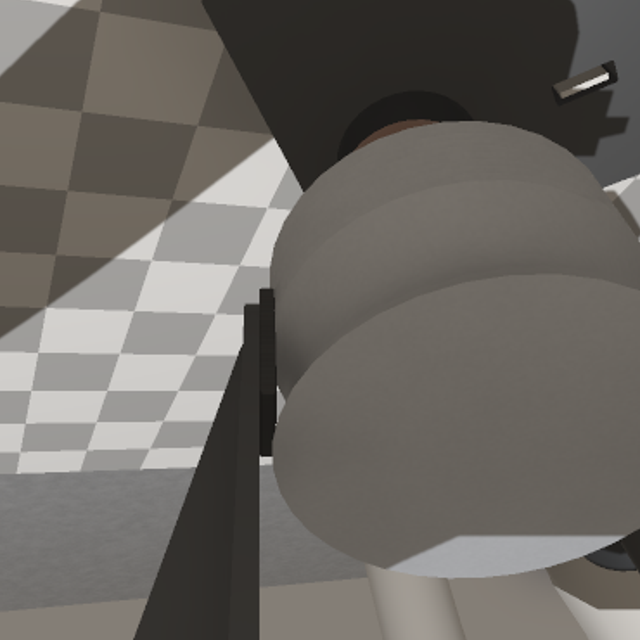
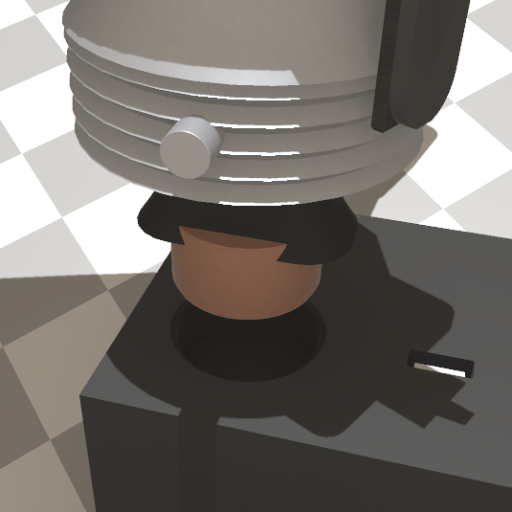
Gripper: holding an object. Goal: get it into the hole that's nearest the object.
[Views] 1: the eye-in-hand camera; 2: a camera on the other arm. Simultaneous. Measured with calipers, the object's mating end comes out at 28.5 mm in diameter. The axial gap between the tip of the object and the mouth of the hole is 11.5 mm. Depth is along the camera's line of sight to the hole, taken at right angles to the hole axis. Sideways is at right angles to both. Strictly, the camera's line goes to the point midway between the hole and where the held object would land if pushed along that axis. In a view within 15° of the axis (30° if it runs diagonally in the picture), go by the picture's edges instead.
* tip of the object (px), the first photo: [409, 180]
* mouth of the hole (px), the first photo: [408, 158]
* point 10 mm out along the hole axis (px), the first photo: [415, 181]
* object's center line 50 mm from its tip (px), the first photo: [460, 344]
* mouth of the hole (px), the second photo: [248, 327]
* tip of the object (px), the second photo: [246, 275]
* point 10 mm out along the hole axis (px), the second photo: [249, 287]
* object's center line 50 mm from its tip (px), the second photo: [253, 17]
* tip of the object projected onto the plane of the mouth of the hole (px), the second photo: [245, 321]
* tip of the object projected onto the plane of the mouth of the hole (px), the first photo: [401, 154]
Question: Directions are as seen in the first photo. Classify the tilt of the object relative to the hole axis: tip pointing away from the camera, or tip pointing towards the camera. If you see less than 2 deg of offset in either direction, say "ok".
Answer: ok
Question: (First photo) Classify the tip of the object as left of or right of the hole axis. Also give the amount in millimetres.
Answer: left, 1.2 mm
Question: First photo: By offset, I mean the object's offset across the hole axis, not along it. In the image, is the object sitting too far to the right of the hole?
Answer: No
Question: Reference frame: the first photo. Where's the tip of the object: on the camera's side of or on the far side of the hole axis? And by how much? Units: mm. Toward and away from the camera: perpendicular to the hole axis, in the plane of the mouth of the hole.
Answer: camera's side, 1.5 mm
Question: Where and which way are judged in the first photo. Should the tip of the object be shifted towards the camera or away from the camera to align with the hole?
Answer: away
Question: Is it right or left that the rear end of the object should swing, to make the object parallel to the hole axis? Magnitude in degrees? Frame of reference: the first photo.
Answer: 0.0 deg
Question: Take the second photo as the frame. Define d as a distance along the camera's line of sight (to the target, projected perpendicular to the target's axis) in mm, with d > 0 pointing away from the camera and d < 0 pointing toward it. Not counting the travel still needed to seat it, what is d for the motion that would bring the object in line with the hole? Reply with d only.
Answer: -1.8
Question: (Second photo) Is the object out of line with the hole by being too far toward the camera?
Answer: No
